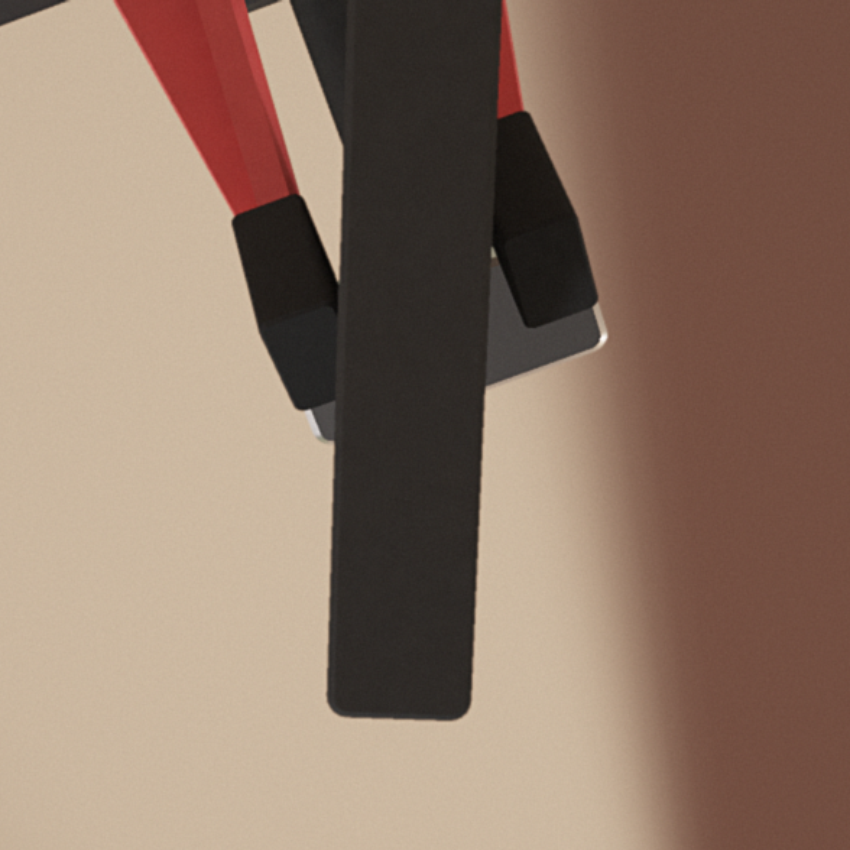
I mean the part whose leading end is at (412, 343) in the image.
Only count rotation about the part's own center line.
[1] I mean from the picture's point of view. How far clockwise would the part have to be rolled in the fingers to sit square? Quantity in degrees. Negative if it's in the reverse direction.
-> -22.1
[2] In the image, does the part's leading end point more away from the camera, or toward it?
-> Toward
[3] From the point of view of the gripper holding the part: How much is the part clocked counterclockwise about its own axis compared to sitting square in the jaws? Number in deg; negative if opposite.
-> 22.1
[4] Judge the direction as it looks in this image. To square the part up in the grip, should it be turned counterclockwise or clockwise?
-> Counterclockwise
